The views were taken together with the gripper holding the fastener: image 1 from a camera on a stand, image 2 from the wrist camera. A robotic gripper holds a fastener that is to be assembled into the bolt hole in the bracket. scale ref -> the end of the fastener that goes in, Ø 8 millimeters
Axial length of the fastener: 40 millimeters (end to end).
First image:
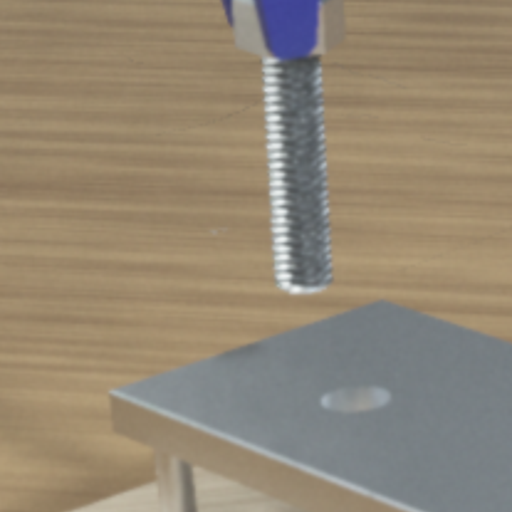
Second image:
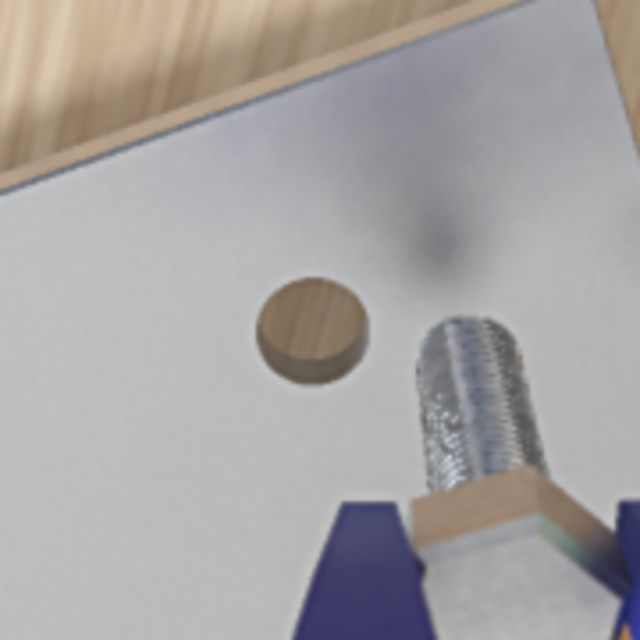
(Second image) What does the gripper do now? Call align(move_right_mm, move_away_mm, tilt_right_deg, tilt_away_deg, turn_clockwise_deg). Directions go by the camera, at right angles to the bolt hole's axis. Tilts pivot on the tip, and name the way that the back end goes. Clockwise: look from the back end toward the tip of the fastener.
align(-11.5, 0.5, 2, -1, 0)
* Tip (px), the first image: (303, 283)
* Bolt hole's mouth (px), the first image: (356, 398)
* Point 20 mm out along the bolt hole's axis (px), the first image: (344, 255)
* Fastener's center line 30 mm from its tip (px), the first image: (291, 66)
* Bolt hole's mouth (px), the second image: (313, 332)
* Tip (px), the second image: (468, 361)
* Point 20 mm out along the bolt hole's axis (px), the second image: (318, 426)
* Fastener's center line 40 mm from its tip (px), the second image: (510, 628)
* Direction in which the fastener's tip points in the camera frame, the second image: [0.07, -0.43, 0.90]
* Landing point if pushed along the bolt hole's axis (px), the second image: (454, 303)
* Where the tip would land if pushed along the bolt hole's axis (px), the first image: (312, 376)
